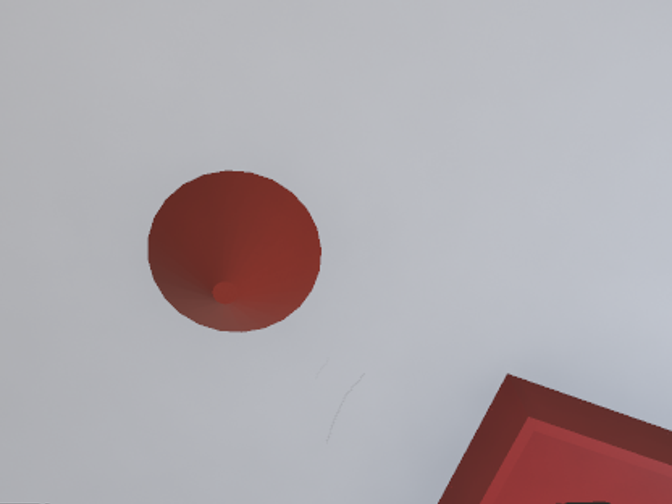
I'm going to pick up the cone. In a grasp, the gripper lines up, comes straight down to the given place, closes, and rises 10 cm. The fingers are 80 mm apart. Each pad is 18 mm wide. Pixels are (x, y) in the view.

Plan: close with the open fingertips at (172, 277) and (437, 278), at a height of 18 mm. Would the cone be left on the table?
Yes.
